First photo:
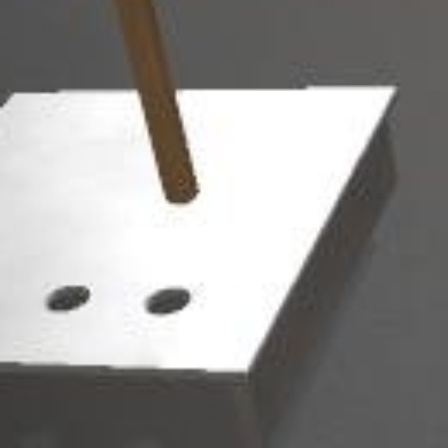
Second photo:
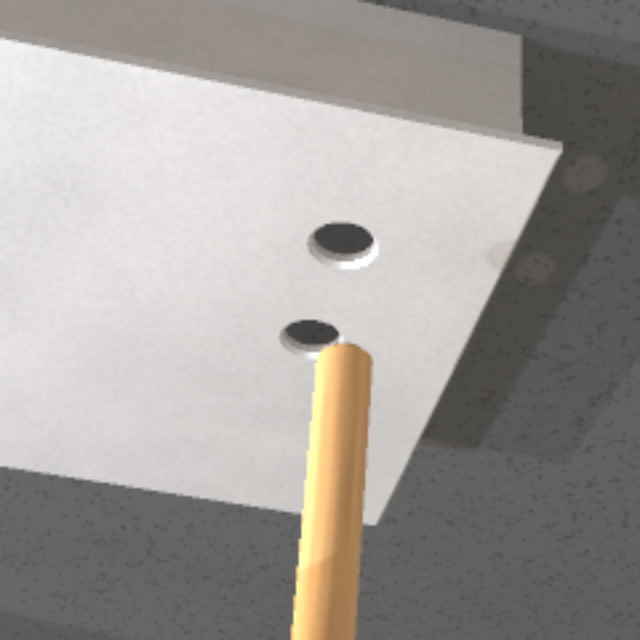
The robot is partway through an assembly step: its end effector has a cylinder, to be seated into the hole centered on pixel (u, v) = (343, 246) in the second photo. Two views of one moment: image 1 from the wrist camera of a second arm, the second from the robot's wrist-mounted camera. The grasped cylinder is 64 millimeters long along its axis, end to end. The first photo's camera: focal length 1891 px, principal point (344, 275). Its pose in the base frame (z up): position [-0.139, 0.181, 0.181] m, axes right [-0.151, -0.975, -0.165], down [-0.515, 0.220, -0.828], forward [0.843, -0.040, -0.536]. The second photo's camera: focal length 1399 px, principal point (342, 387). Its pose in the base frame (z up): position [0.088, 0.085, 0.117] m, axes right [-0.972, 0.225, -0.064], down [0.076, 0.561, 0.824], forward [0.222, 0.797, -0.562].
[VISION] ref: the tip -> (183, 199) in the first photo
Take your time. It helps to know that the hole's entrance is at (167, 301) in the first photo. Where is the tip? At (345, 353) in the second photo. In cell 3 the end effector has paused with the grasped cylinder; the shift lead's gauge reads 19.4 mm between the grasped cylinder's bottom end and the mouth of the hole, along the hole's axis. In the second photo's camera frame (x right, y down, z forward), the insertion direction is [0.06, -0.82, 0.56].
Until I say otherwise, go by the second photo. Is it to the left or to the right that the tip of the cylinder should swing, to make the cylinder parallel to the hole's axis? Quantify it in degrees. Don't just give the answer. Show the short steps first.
Tip at (345, 353)
20 mm back along its center line: (331, 535)
If it were straight, that would be at (331, 535)
The difference has a component of 0.0 px to the left
At about 11.21 px/mm, that's 0.0 / 11.21 = 0.0 mm
Its rear end leans asin(0.0 / 20) = 0° that way
Answer: 0 degrees
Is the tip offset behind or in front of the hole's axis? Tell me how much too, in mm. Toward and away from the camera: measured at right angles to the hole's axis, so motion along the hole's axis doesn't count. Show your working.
The second photo: tip at (345, 353), hole at (343, 246)
The first photo: tip at (183, 199), hole at (167, 301)
Let g be the gap along the axis, d the offset away from the second photo's camera, and s the offset to the right in the second photo
s ≈ 1.1 mm
In the second photo it looks 10.3 mm out along the axis: 0.77 g + 0.64 d = 10.3
In the first photo it looks 6.3 mm across the axis (right is positive): -0.94 d - 0.33 s = 6.3
Solving: g = 19.3 mm, d = -7.1 mm
Answer: in front, 7.1 mm
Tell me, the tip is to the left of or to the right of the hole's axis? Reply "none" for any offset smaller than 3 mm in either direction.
none
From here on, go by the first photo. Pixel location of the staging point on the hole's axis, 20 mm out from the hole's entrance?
(139, 195)
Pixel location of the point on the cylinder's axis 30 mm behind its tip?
(139, 24)
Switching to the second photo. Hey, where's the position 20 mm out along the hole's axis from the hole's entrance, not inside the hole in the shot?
(330, 397)
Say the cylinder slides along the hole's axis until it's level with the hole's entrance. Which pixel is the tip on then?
(357, 203)
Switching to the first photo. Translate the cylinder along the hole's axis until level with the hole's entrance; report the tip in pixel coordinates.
(208, 302)
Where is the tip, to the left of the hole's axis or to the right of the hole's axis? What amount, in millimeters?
right, 6.4 mm
